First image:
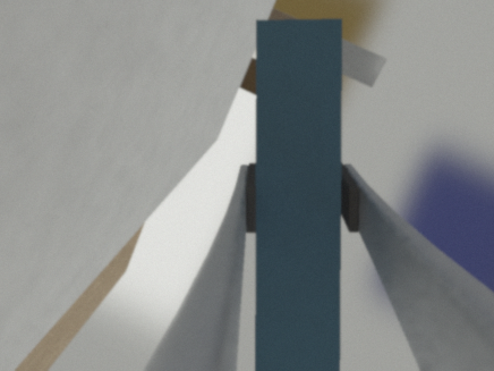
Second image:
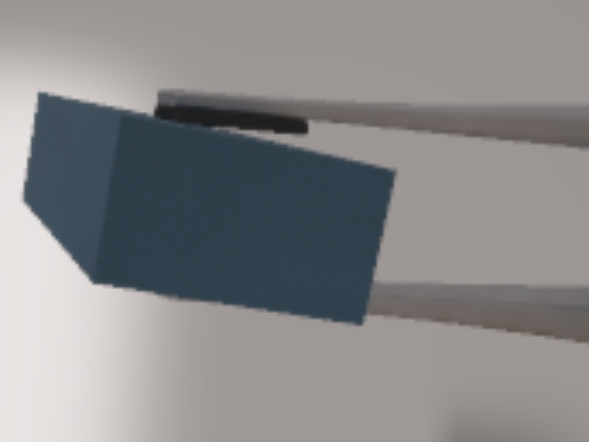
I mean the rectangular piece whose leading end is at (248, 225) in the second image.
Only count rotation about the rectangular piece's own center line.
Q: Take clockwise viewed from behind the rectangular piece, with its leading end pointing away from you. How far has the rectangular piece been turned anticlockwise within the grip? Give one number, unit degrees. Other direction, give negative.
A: 6
